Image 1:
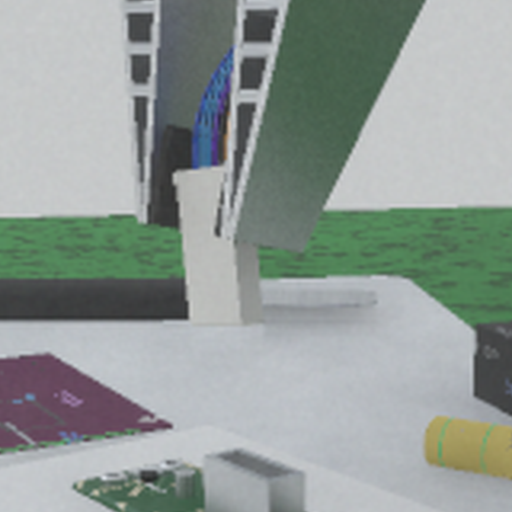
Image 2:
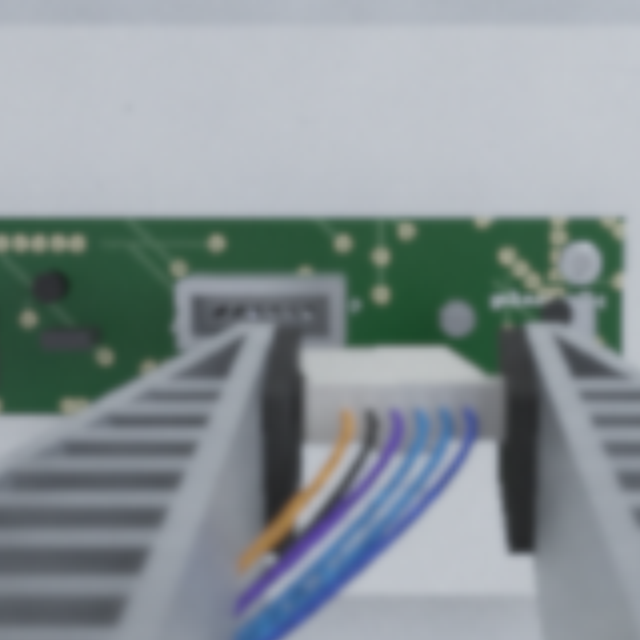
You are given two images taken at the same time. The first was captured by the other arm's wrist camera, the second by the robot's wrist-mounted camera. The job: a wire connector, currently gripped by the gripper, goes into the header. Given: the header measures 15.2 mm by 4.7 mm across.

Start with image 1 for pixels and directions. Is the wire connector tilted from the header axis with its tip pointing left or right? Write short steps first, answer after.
Tip at [226, 324]
20 mm back along its center line: [215, 203]
If it were straight, that would be at [224, 203]
The difference has a component of 9.2 px left
At about 6.14 px/mm, that's 9.2 / 6.14 = 1.5 mm
Its back end leans asin(1.5 / 20) = 4° that way, so its tip points right
So: Right
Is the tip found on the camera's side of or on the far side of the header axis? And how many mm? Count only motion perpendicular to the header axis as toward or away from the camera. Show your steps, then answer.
Tip at [226, 324], header at [253, 464]
Gap along the axis ≈ 20.5 mm
Pushed straight in, it lands at [228, 443]
Its miss has a component of 21.1 px away from the camera
Scale that way ≈ 1.76 px/mm
Offset = 21.1 / 1.76 = 12.0 mm
So: Far side, 12.0 mm
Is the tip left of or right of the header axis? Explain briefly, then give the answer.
Tip at [226, 324], header at [253, 464]
Gap along the axis ≈ 20.5 mm
Pushed straight in, it lands at [228, 443]
Its miss has a component of 24.5 px left
Scale that way ≈ 6.05 px/mm
Offset = 24.5 / 6.05 = 4.0 mm
So: Left
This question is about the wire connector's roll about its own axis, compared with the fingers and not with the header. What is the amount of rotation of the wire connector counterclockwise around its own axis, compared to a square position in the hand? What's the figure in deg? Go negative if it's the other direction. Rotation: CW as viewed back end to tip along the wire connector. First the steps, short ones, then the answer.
Across its tip, its midline runs from [215, 326] to [237, 323]
Square in the fingers, that would run from [215, 326] to [237, 323]
So it's rolled about 0°
So: 0
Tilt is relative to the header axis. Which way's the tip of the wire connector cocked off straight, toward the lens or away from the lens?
Toward
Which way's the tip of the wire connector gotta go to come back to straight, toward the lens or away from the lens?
Away
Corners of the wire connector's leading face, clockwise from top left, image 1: [190, 325], [212, 322], [264, 323], [241, 327]
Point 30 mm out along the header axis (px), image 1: [250, 280]
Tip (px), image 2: [367, 371]
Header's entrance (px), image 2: [260, 315]
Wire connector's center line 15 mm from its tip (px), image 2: [388, 394]
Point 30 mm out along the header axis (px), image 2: [231, 344]
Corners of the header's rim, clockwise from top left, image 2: [190, 294], [329, 294], [329, 337], [191, 337]
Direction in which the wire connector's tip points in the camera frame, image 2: [-0.15, -0.12, 0.98]
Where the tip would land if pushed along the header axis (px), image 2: [370, 349]
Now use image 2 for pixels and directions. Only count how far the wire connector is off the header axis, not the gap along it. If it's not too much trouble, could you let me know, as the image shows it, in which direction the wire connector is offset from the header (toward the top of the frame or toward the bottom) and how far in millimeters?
Toward the bottom of the frame, 3.7 mm
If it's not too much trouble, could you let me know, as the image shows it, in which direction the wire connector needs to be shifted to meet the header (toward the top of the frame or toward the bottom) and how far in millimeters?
Toward the top of the frame, 3.7 mm
